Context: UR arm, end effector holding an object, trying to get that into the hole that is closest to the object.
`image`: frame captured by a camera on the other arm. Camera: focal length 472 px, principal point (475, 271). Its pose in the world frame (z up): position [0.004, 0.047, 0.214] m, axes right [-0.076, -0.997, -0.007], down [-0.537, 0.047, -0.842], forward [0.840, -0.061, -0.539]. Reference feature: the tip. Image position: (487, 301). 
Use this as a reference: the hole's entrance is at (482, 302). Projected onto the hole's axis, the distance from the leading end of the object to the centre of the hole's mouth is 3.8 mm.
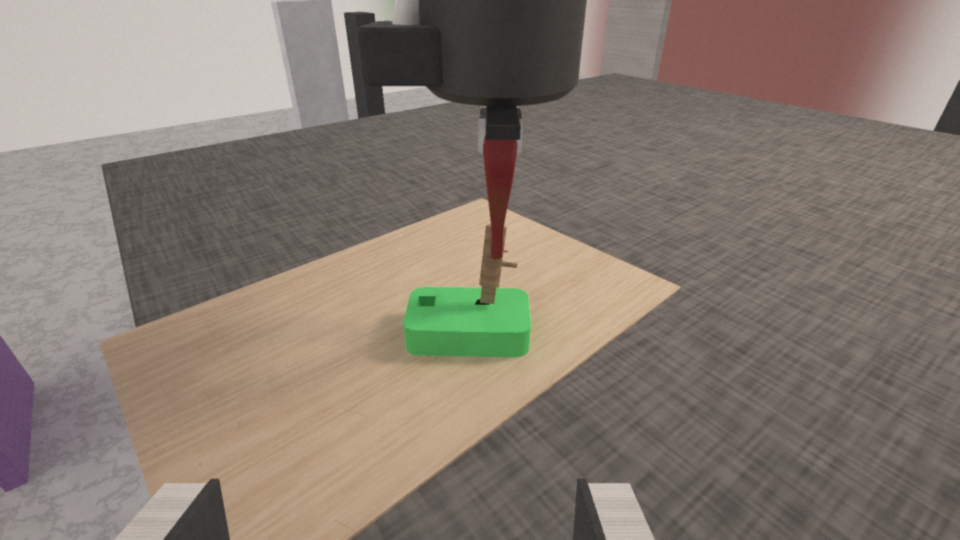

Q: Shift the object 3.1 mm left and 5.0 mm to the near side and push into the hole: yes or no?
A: No. That move goes the wrong way. Swing the object's back end 6° left and 16° to the near side, pivoting on its tip. Shift the object 3.1 mm left and 5.0 mm to the far side. Then slide it straight in.

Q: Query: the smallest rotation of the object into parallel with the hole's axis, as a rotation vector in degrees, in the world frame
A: [-8, -15, 0]

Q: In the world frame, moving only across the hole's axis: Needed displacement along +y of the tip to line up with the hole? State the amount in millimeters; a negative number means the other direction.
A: 2.6

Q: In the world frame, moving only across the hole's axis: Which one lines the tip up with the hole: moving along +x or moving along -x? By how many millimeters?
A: 5.3 mm +x

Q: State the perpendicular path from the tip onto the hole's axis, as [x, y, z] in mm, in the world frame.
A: [5.3, 2.6, 0.0]

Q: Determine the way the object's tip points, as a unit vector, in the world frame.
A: [-0.26, 0.13, -0.96]
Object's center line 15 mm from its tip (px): (489, 278)
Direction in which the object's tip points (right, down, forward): [-0.11, 0.95, 0.29]
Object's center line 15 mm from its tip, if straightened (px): (487, 281)
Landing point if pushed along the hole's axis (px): (487, 306)
